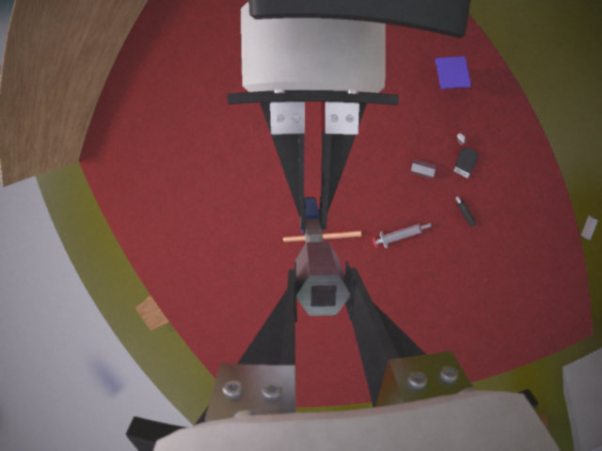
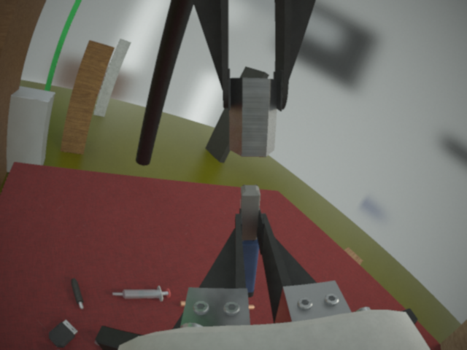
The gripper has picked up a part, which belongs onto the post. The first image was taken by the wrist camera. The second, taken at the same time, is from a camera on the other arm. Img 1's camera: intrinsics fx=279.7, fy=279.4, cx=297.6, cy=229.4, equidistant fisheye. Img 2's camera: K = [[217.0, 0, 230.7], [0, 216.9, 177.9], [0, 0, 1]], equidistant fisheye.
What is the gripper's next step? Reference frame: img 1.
It's lined up and straight, so push it straight on.
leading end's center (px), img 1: (317, 259)
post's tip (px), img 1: (314, 243)
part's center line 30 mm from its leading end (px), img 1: (322, 291)
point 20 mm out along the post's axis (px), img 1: (317, 259)
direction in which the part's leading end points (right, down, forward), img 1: [-0.01, -0.33, 0.94]
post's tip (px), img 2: (250, 187)
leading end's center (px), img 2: (252, 150)
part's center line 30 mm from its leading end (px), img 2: (253, 86)
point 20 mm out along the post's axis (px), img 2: (252, 150)
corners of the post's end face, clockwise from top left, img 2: (242, 184), (257, 184), (258, 191), (243, 191)
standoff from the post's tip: 20 mm
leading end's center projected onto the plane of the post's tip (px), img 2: (250, 187)
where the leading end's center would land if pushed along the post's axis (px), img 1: (314, 243)
